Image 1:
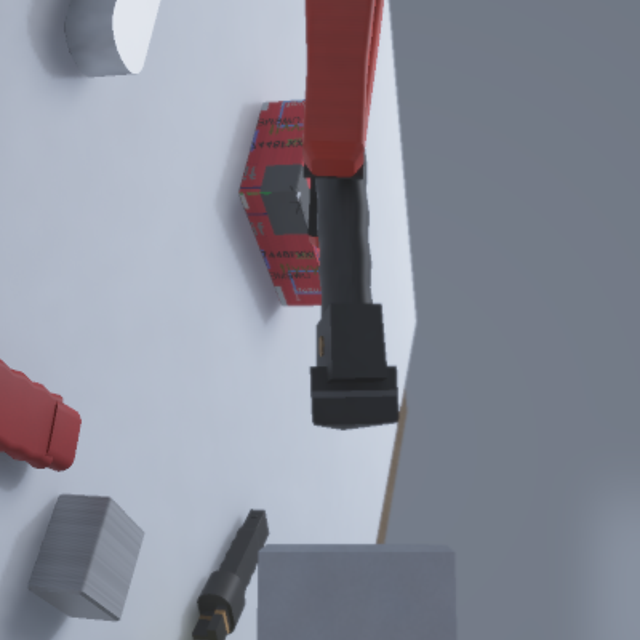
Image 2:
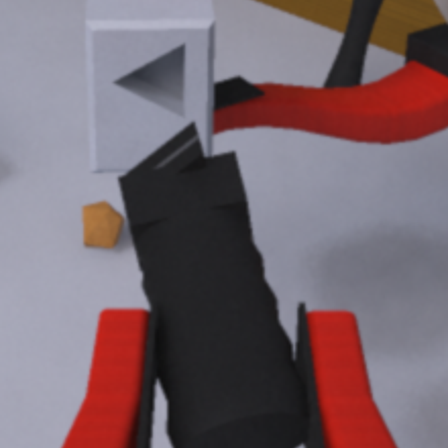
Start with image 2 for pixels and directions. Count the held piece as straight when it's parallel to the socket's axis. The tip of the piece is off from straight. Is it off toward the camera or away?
toward
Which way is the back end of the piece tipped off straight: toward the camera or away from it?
The back end is tipped away from the camera.
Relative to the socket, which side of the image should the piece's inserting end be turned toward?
Right
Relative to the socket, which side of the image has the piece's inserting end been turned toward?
Left
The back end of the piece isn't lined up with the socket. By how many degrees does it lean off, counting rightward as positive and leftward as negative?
+5°
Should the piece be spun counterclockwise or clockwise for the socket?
Clockwise
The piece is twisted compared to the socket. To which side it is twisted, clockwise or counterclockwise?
Counterclockwise
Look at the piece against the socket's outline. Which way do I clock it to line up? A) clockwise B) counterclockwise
A
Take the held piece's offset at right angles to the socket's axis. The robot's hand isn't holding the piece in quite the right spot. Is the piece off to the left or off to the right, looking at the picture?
It's off to the right.
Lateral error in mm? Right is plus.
1.5 mm
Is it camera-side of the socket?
No.
